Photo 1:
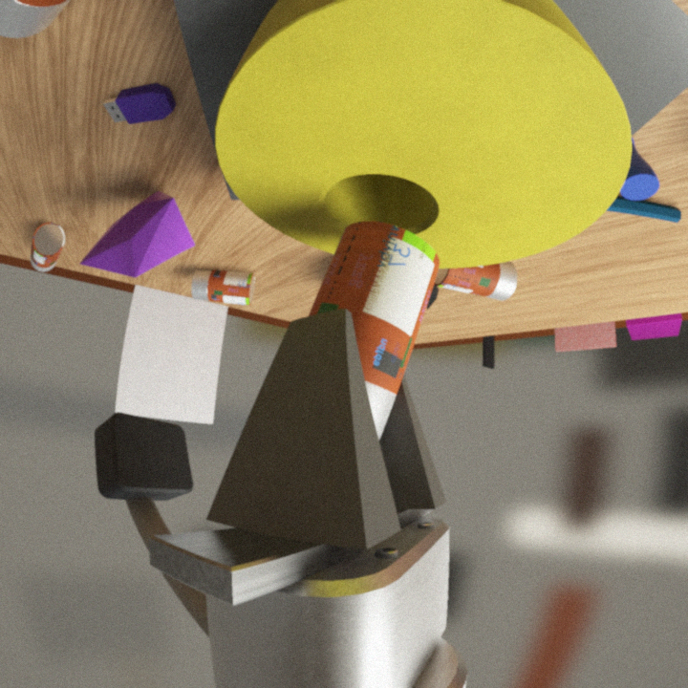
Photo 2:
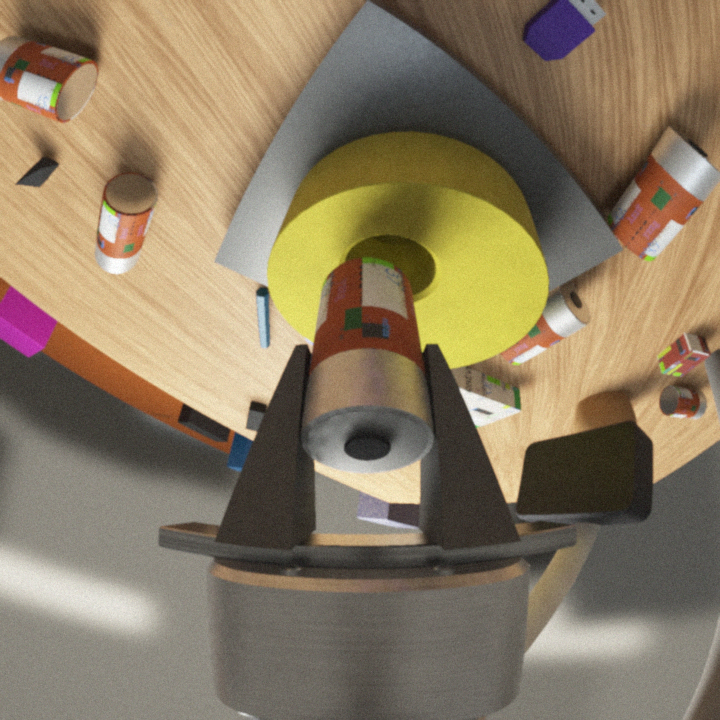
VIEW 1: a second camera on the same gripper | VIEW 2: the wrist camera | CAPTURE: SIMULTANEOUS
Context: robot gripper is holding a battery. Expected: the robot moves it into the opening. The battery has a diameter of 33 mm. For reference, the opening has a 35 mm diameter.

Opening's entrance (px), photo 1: [378, 211]
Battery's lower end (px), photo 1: [391, 249]
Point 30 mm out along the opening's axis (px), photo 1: [372, 298]
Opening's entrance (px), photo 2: [389, 273]
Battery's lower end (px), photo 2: [366, 296]
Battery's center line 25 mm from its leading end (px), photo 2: [366, 344]
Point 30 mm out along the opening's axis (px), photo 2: [383, 340]
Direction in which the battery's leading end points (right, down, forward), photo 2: [0.01, -0.72, 0.69]
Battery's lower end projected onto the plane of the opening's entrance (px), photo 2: [369, 274]
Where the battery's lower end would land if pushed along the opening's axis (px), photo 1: [392, 221]
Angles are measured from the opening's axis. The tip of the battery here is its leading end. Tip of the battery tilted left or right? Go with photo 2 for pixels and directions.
Left
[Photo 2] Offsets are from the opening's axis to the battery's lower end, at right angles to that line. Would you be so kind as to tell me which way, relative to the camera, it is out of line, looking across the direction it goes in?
Away from the camera
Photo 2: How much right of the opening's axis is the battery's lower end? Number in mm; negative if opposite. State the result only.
-8
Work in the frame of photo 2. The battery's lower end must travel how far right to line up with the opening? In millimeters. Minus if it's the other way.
8
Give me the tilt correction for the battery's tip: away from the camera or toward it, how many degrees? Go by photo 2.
Toward the camera, 15°
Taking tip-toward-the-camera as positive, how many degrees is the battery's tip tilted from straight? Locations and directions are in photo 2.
-15 degrees
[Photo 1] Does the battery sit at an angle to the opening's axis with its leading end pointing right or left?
Right
